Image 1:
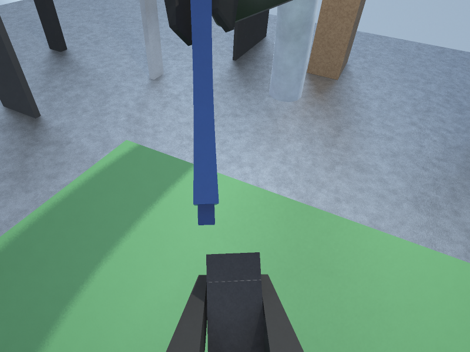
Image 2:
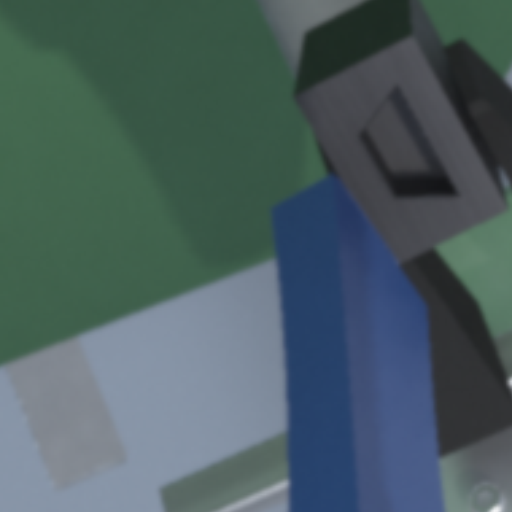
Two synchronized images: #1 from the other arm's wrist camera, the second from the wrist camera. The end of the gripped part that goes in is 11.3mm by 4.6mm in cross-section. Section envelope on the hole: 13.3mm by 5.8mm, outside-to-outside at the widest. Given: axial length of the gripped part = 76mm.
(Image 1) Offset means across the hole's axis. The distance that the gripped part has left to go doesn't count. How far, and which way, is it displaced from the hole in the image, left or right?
7 mm left
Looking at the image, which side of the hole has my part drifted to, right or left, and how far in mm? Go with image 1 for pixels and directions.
Left, 7 mm
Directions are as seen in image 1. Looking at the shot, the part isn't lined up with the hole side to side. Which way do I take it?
Right
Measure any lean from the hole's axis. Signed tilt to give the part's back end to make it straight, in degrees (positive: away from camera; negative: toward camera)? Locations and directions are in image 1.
+8°
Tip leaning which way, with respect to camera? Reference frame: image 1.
Away from the camera.
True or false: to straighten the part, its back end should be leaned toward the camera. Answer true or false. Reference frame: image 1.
false
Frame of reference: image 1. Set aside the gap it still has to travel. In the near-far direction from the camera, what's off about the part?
It's too near the camera.
